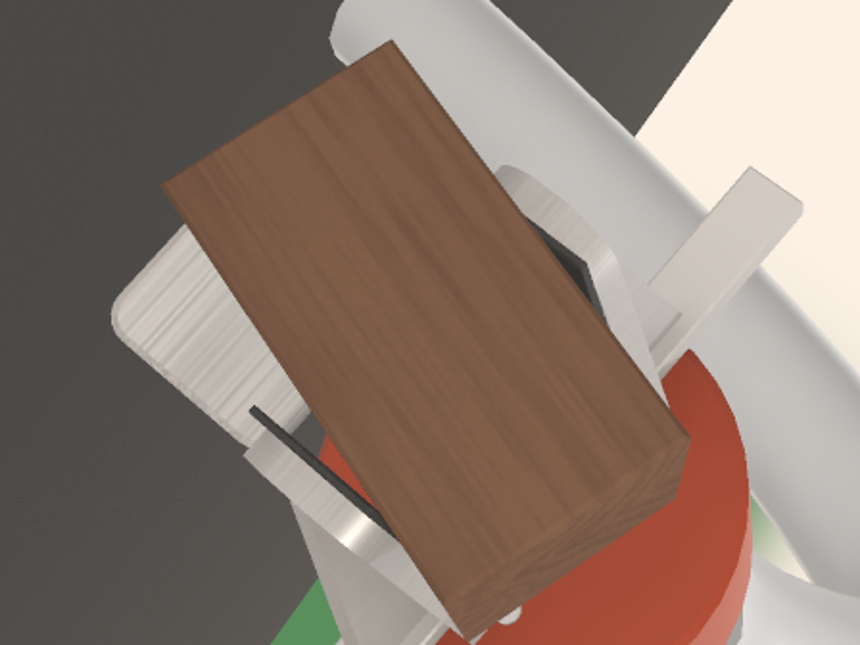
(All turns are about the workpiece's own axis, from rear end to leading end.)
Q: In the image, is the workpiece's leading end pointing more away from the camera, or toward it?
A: toward

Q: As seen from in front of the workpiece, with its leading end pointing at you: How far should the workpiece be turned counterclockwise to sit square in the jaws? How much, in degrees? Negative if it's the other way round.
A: +14
